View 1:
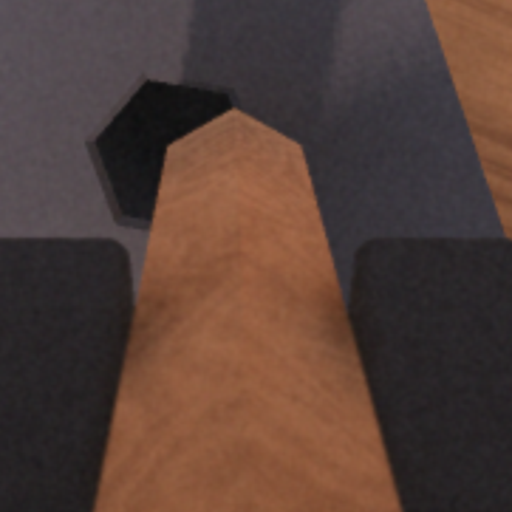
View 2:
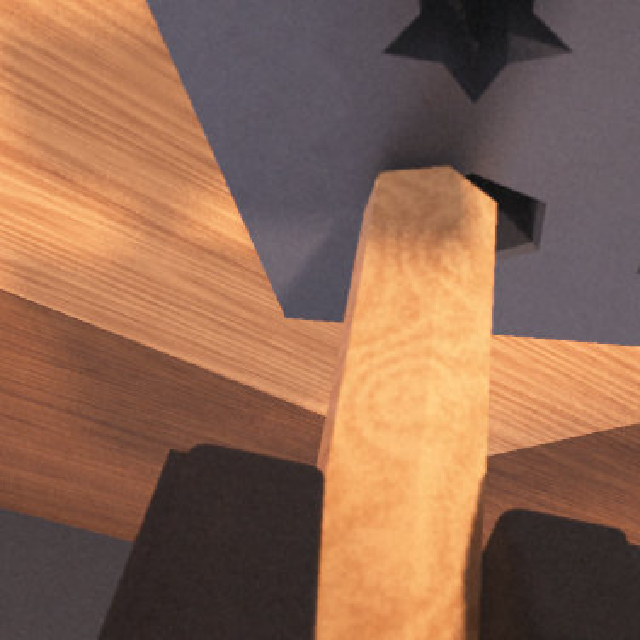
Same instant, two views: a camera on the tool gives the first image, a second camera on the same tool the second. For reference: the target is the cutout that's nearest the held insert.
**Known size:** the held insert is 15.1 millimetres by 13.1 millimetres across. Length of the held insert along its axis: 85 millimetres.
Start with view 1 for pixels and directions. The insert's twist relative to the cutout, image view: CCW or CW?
CW

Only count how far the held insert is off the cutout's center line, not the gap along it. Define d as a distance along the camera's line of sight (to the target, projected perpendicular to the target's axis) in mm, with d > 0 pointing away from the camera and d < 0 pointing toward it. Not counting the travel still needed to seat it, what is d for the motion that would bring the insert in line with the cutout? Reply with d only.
-2

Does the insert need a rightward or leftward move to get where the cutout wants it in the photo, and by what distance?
Leftward, 6 mm

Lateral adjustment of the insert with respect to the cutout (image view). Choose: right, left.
Left

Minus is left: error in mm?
6 mm
